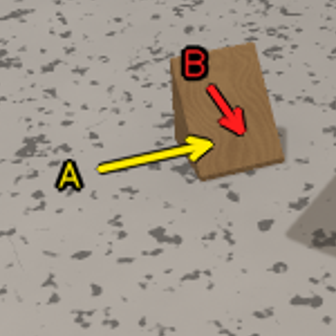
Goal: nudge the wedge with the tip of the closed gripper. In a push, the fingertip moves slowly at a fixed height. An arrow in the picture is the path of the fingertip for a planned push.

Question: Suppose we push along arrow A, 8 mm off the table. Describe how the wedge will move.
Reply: It slides, and turns counterclockwise by about 20° (seen from above).
